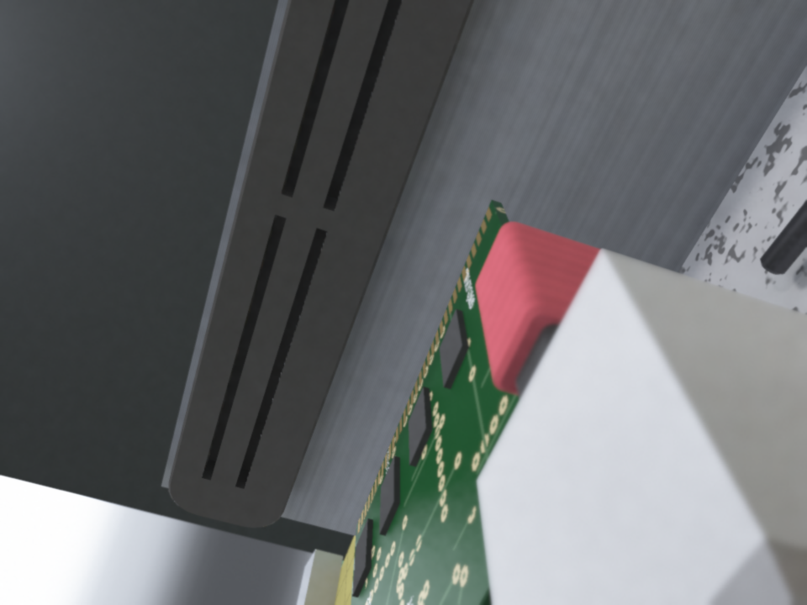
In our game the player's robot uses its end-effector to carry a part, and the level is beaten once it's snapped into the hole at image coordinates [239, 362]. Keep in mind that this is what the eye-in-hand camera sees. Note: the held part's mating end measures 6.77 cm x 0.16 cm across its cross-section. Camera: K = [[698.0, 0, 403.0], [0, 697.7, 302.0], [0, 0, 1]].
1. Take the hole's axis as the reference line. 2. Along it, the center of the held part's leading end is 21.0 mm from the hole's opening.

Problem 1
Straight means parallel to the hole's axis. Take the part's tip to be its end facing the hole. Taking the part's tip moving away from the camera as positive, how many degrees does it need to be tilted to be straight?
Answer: -4°

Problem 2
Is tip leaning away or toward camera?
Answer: away

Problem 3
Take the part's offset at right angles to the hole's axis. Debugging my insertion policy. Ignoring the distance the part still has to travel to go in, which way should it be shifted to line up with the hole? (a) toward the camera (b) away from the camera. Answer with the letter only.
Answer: b

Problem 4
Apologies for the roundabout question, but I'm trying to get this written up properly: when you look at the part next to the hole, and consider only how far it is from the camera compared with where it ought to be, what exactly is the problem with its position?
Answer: It's too close to the camera

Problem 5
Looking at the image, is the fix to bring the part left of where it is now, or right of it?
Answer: The fix is to bring it left.

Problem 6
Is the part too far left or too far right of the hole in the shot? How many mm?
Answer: Right, 33.3 mm

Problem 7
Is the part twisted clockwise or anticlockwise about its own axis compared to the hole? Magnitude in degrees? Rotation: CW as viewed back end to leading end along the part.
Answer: 0°

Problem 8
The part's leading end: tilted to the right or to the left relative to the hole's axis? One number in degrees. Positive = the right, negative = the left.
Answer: -1

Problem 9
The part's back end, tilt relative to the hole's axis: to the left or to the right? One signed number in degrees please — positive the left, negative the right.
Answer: -1

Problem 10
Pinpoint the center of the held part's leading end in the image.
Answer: (420, 382)

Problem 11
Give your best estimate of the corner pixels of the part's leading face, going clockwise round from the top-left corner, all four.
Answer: (488, 207), (498, 210), (366, 521), (358, 519)

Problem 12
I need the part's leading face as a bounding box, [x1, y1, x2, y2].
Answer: [358, 207, 498, 521]

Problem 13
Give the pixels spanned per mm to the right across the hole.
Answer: 5.0

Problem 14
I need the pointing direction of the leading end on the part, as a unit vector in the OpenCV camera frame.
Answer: [-0.01, -0.45, 0.89]

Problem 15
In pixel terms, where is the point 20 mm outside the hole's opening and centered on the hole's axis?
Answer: (214, 427)

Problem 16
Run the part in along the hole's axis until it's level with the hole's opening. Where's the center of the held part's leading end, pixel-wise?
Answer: (419, 318)
